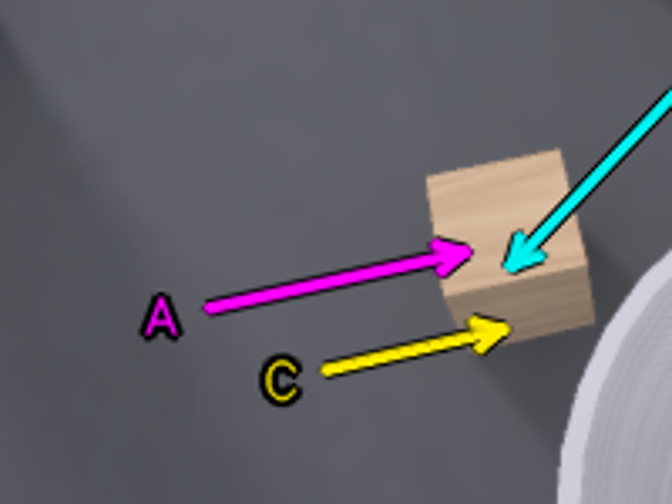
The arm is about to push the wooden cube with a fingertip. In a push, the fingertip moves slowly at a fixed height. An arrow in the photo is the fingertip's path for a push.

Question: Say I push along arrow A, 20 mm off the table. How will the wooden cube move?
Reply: It slides along with almost no turn.
